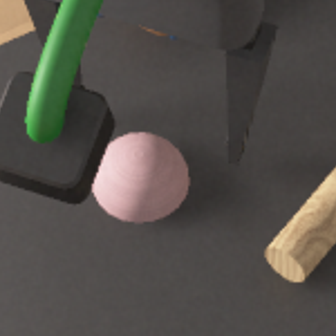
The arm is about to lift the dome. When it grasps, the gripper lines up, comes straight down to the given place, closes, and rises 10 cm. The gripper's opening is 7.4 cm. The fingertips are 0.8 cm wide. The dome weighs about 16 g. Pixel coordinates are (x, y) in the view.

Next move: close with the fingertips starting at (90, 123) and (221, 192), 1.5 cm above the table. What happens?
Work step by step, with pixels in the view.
Way in: clear.
The fingers overlap it by 0.8 cm from their tips.
They meet a corner or a slope.
That's too steep for friction to hold.
Answer: It slips out of the fingers as they lift.
